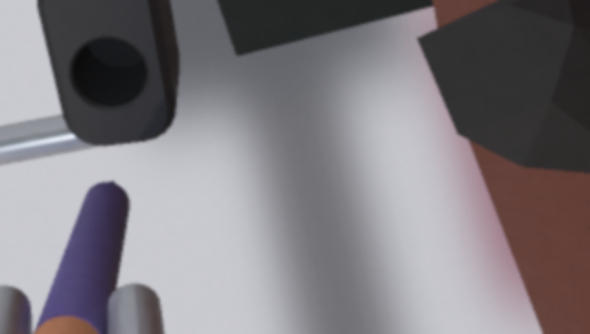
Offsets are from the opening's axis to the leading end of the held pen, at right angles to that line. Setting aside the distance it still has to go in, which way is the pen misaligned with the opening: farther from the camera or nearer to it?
Farther
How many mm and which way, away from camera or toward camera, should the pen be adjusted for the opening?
27 mm toward the camera.
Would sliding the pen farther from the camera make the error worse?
Yes
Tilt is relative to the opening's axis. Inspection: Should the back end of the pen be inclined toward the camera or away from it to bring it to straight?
The back end should be inclined 17° away from the camera.
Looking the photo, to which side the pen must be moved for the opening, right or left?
Left
